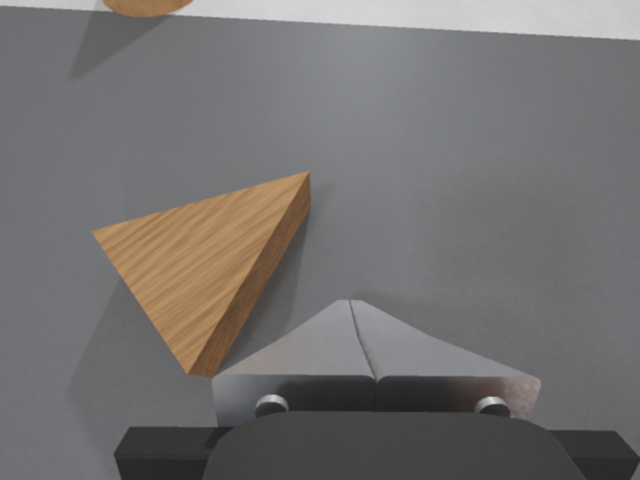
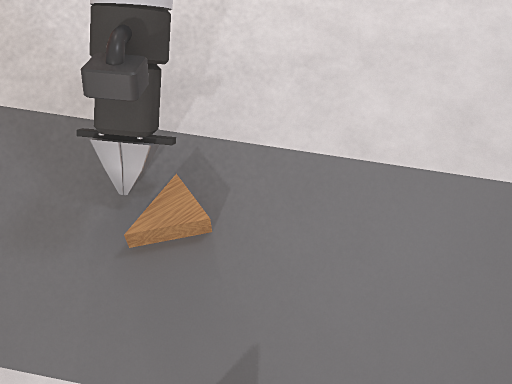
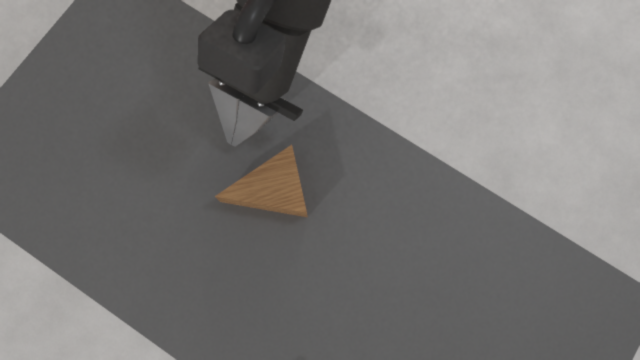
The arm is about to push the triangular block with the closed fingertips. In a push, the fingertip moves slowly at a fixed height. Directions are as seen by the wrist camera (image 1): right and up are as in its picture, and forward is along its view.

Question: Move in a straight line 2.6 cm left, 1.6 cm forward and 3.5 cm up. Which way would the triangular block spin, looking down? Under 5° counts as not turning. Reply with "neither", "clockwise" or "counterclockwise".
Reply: counterclockwise
